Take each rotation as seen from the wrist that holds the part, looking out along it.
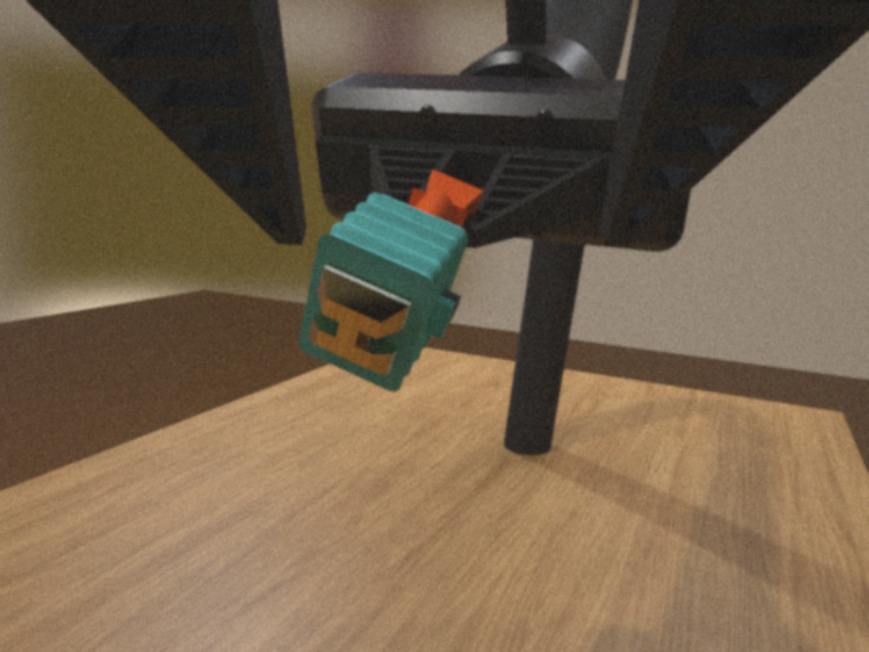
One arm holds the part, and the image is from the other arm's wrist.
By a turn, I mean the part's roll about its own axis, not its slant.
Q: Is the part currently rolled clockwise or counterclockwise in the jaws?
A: counterclockwise

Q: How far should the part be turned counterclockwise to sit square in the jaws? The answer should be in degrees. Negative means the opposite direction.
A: -19
